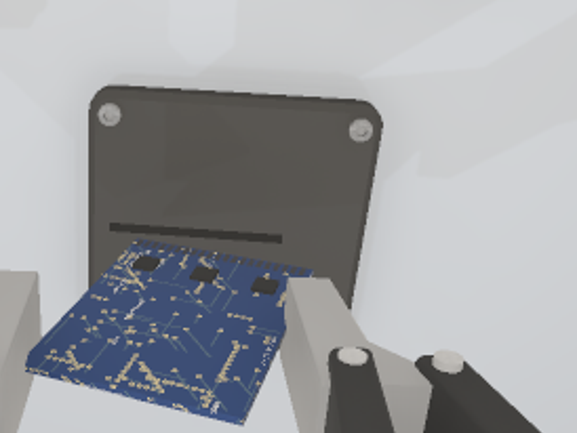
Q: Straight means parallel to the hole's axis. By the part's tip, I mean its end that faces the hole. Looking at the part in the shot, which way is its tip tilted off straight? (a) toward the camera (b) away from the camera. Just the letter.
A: a
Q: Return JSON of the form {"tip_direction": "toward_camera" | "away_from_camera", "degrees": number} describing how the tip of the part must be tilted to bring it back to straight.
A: {"tip_direction": "away_from_camera", "degrees": 4}
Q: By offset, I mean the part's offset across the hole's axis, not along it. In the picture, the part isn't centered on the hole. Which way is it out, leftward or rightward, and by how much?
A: Rightward, 7.0 mm
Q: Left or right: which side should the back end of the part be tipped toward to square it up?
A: Right
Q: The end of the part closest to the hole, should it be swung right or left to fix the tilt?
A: It should be swung left.
